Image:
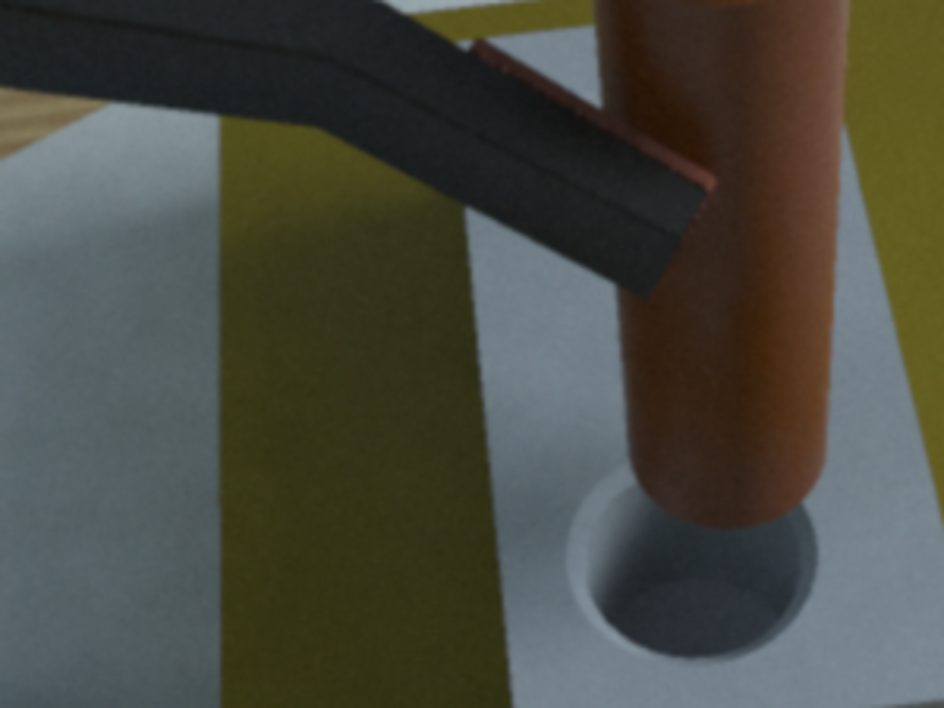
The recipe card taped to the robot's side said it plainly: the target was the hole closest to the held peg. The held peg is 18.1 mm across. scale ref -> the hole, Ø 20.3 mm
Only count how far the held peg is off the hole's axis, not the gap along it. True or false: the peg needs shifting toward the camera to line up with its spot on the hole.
True
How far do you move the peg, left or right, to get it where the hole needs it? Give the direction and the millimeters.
3.5 mm left
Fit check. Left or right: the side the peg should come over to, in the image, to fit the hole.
Left
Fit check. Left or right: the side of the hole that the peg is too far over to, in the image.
Right
